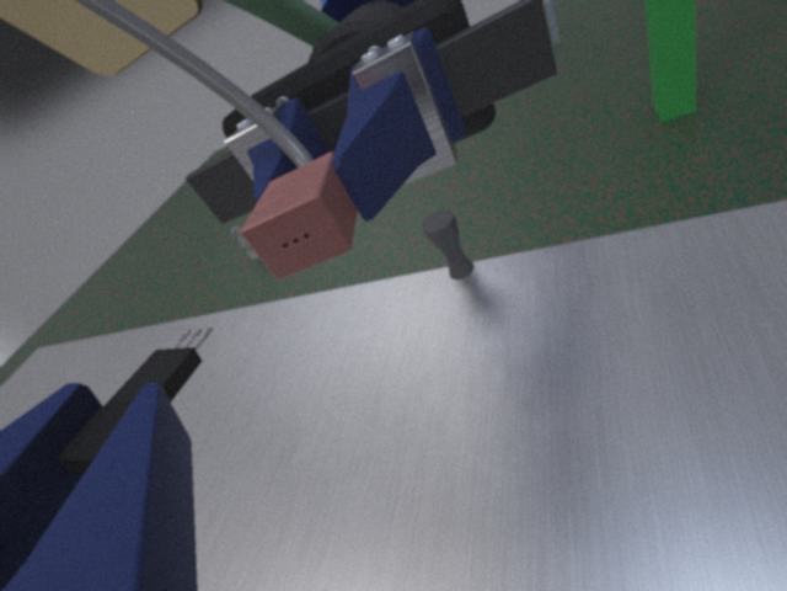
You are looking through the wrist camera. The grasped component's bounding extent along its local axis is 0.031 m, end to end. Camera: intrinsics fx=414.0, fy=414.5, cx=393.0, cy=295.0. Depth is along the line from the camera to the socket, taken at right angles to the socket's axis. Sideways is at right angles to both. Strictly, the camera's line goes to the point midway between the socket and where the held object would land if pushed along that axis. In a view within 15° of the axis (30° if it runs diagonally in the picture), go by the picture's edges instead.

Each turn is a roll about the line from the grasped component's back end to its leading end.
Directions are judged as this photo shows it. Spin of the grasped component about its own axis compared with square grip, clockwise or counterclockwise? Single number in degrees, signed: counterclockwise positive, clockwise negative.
11
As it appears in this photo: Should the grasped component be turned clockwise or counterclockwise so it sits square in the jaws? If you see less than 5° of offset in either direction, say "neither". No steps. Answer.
Clockwise
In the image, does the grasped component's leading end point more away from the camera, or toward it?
Away
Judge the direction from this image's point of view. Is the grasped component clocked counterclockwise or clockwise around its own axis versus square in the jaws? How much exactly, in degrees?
Counterclockwise, 11°
